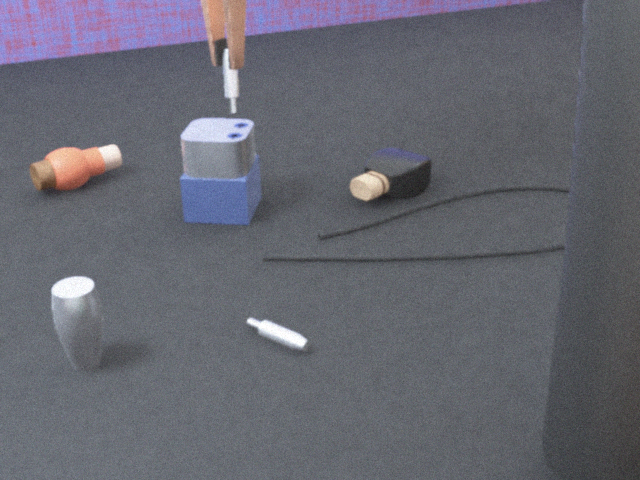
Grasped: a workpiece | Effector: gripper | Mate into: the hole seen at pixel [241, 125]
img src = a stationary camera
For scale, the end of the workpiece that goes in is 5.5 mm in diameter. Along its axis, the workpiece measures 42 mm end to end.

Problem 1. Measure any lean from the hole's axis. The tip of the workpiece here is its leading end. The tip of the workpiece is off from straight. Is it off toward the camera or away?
toward
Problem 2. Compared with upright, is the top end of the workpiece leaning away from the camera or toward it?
away
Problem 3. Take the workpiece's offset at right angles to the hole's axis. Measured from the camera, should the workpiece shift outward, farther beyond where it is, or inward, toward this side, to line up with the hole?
Outward
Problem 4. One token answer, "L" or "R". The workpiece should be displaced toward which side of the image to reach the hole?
R
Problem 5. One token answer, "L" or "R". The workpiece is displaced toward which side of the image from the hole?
L
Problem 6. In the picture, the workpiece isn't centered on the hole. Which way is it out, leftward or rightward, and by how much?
Leftward, 4.8 mm
